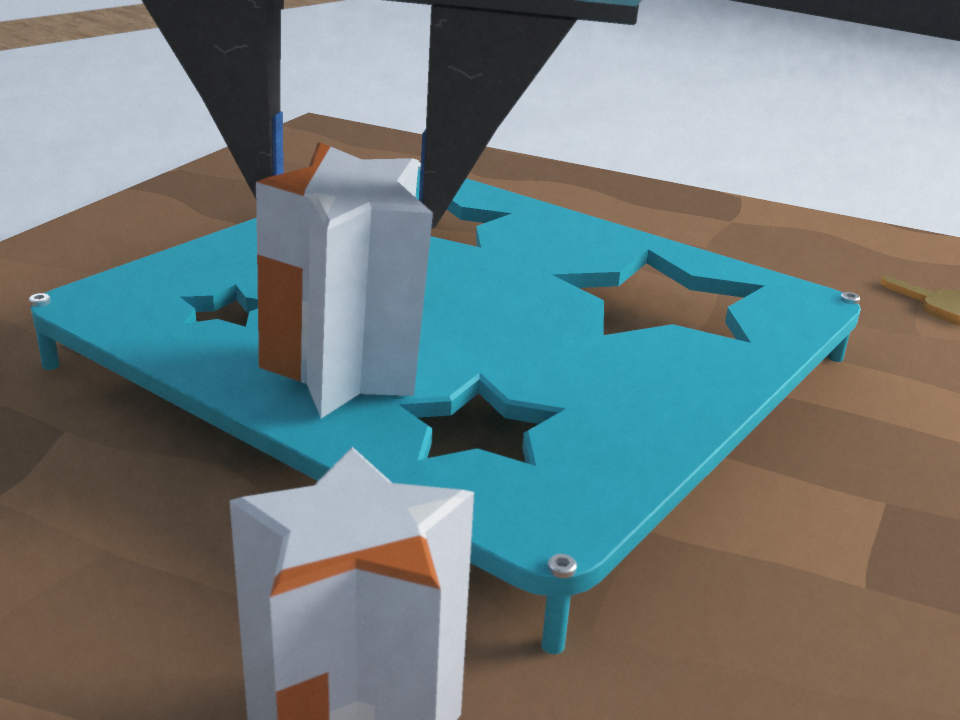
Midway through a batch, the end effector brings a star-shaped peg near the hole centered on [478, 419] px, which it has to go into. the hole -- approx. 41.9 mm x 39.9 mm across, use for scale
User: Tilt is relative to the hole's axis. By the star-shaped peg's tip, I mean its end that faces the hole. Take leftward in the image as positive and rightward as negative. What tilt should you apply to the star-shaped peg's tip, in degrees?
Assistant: -3°

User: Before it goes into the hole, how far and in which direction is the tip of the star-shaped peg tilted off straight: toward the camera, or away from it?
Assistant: 9° away from the camera

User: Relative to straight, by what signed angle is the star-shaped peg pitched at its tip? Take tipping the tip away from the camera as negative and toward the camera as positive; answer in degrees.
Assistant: -9°

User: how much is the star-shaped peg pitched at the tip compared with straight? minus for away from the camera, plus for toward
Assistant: -9°

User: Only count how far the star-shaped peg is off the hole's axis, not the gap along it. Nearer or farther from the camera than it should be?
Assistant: farther

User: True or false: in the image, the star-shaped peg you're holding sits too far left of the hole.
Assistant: True
